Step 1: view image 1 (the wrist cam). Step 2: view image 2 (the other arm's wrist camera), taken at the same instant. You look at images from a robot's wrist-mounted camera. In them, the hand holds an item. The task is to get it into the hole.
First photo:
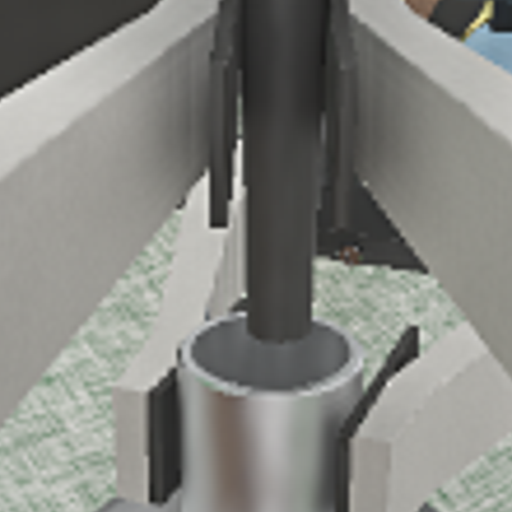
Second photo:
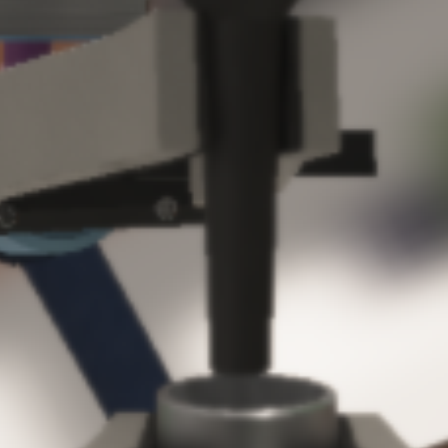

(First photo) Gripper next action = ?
It's lined up and straight, so push it straight in.
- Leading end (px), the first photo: [279, 328]
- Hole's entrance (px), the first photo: [270, 349]
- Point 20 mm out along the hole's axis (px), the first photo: [272, 198]
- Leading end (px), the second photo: [240, 368]
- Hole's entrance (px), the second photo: [247, 390]
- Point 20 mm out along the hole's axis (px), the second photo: [247, 232]
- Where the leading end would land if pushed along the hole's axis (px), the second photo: [240, 391]
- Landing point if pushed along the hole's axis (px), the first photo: [278, 349]
